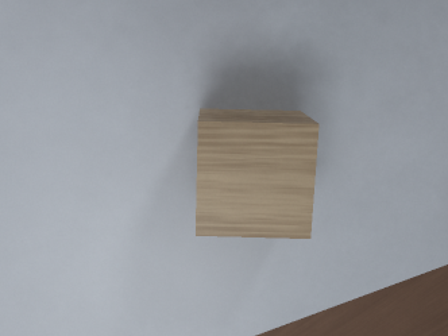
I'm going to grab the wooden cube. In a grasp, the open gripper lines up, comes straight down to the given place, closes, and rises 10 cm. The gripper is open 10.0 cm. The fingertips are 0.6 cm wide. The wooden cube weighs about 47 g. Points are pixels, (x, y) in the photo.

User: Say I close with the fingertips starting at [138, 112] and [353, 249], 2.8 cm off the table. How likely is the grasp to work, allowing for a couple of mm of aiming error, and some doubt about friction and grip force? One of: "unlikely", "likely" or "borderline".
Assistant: likely
